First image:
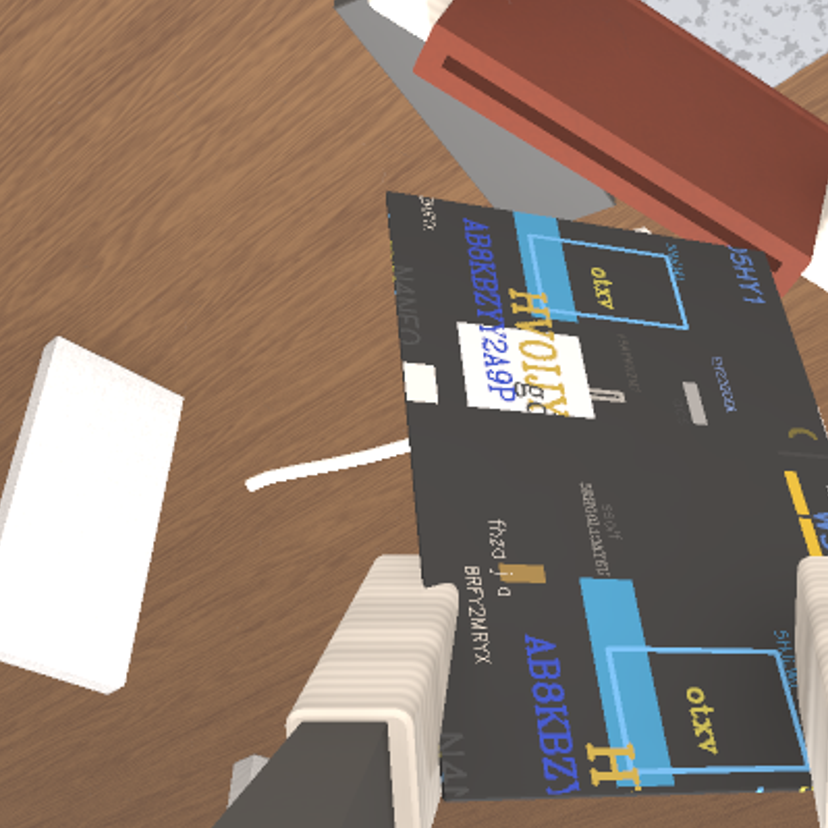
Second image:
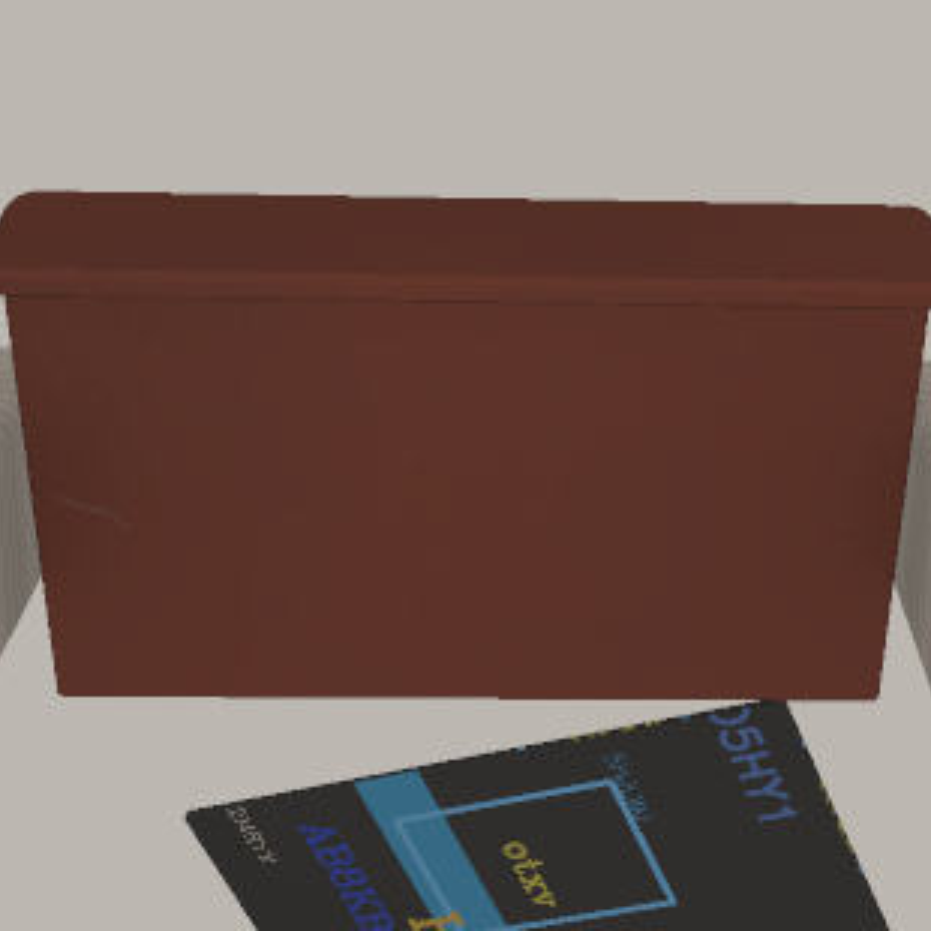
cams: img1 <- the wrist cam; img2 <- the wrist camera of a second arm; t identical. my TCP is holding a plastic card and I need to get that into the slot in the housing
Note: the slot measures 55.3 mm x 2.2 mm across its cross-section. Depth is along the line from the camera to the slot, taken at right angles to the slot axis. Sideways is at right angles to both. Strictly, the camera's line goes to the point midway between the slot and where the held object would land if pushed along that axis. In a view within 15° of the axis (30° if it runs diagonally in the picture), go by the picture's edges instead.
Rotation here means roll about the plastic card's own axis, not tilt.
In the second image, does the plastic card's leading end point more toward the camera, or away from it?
Toward

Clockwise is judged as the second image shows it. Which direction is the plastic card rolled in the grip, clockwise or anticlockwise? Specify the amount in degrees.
Anticlockwise, 20 deg

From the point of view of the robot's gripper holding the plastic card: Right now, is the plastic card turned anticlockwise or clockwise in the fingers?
Clockwise
